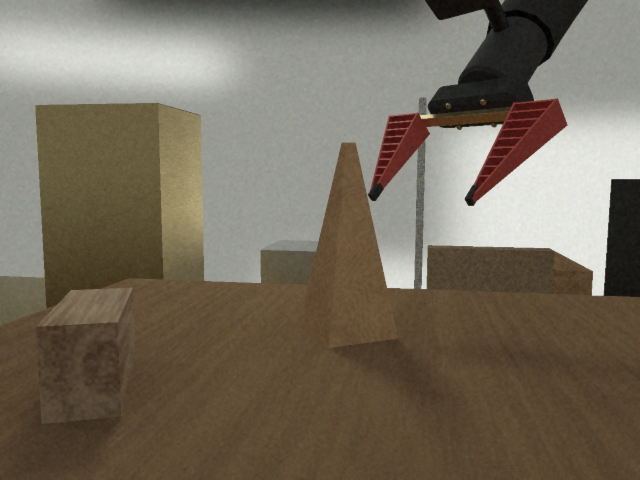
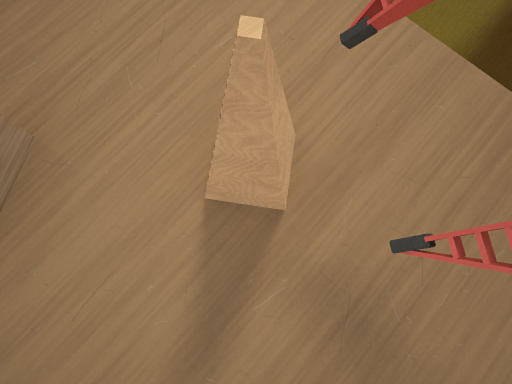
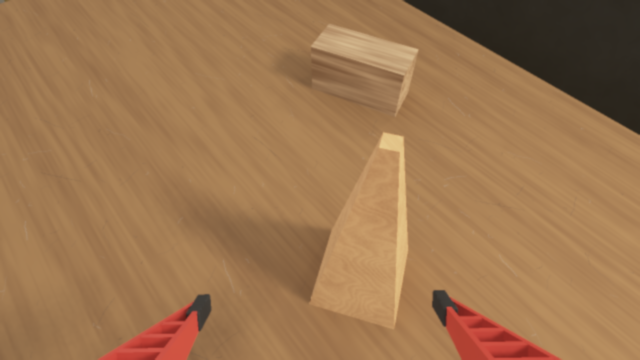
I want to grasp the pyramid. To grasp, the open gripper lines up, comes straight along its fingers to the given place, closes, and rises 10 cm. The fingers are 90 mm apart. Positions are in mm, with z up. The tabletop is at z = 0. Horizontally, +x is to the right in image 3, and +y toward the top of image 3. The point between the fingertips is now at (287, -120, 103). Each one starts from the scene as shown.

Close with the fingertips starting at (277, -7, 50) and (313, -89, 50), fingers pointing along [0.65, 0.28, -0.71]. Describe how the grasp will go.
A finger hits the pyramid on the way in.

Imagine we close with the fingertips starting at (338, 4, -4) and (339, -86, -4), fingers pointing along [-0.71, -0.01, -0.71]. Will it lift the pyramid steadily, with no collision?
No

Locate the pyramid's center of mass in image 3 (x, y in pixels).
(366, 251)

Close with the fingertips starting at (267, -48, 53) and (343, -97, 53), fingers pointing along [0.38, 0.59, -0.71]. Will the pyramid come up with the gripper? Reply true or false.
true

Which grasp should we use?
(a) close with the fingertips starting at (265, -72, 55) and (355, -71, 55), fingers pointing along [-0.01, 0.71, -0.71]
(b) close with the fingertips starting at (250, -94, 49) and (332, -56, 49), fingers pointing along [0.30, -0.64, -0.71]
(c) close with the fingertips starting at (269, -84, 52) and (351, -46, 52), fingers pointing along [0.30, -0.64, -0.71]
(a)

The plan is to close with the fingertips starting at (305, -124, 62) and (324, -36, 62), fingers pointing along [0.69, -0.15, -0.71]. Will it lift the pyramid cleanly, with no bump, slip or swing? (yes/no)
yes

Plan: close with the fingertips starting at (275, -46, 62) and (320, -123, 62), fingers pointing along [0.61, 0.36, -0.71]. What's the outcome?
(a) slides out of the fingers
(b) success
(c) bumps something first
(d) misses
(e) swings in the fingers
a

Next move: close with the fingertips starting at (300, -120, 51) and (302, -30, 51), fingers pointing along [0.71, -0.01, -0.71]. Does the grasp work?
Yes.

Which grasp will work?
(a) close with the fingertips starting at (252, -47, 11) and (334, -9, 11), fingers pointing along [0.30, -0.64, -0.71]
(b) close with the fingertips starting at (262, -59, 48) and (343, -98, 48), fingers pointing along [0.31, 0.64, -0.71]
(b)

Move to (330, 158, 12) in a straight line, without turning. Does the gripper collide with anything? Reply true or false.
true

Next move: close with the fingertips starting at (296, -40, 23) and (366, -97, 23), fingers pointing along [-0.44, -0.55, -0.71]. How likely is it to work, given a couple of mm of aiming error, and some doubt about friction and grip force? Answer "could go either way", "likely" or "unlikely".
could go either way

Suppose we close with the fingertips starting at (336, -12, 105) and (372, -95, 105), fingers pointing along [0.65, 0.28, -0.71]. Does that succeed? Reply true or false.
true

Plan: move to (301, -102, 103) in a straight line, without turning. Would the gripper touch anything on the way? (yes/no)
no
